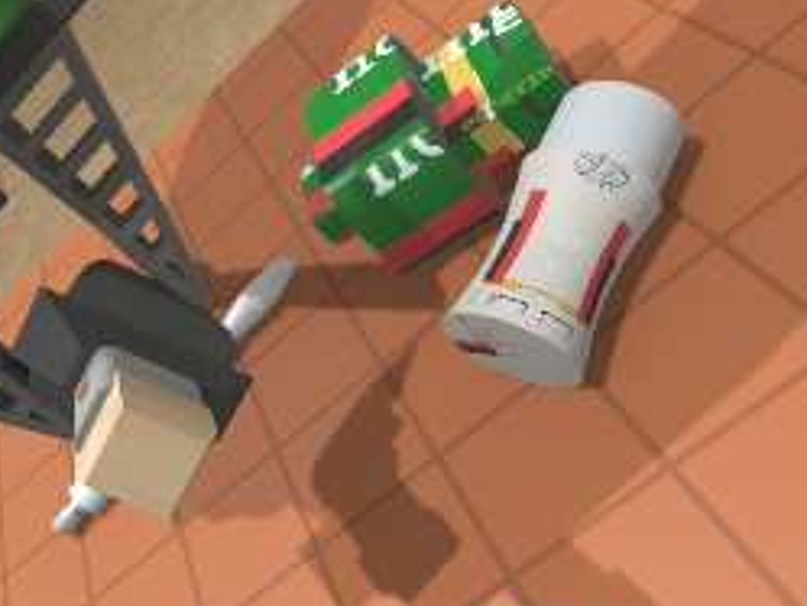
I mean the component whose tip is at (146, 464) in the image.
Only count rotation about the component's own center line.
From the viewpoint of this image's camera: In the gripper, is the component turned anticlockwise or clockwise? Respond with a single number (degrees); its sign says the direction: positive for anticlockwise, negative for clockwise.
16.0
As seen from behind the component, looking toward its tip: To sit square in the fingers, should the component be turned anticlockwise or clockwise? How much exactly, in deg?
Anticlockwise, 16.0 degrees
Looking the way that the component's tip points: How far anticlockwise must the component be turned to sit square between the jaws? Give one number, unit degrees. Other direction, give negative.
16.0
